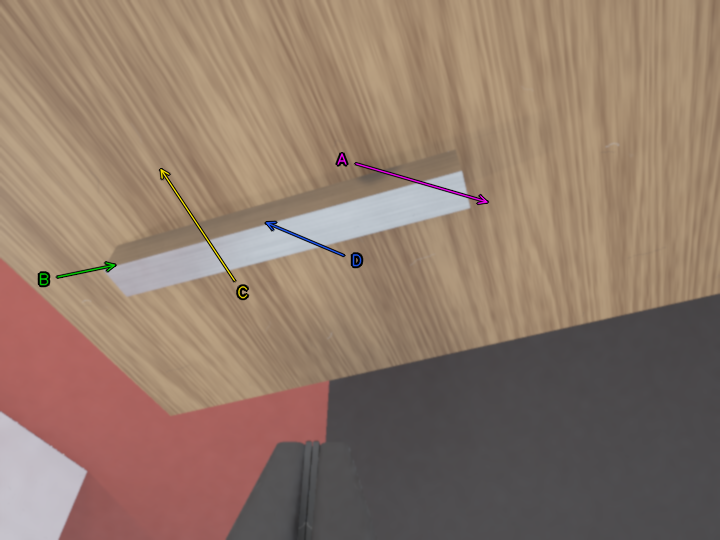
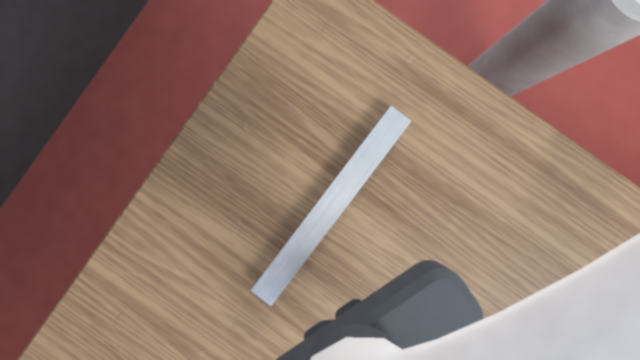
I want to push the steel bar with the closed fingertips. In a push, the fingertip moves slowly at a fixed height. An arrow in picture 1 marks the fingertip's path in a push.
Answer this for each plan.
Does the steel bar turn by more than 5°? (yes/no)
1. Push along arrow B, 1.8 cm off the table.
no
